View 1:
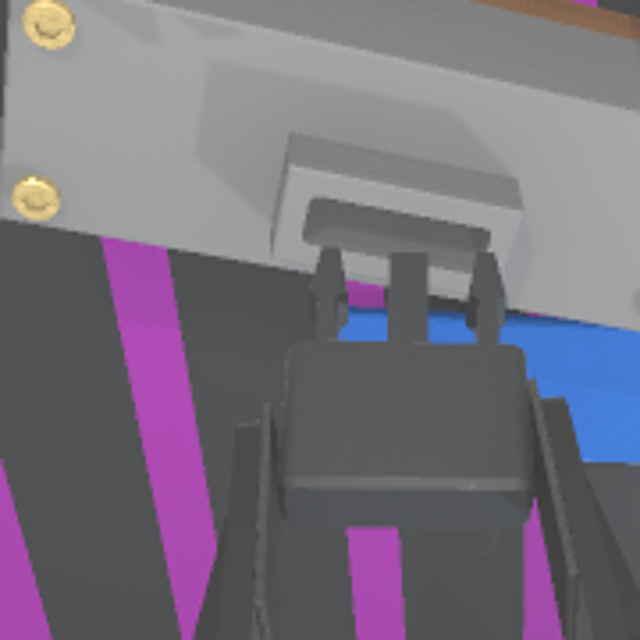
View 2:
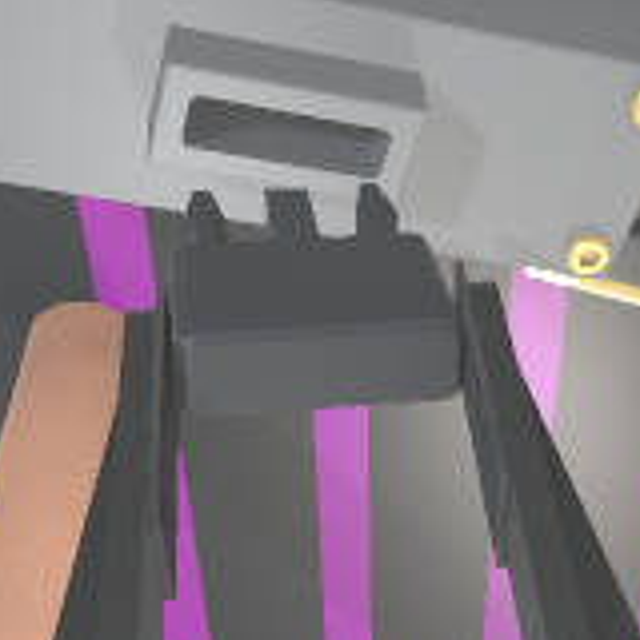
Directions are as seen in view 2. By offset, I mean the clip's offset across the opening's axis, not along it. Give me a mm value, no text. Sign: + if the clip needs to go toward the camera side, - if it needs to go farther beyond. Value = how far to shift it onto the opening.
2.8
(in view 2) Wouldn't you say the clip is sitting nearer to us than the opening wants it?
No
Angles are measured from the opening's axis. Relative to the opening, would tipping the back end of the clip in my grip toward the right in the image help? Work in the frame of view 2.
No
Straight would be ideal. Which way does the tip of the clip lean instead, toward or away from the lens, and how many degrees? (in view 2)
Away from the lens, 11°
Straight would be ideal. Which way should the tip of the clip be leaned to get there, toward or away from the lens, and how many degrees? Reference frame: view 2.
Toward the lens, 11°
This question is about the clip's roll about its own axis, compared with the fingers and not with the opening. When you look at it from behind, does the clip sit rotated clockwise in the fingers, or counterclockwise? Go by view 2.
clockwise
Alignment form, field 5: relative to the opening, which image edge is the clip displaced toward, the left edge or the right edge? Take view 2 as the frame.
Left edge
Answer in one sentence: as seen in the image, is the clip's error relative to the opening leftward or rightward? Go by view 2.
Its error is leftward.
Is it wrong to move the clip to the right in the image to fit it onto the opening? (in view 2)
No
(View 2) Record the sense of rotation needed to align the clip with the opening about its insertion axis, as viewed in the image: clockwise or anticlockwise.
clockwise
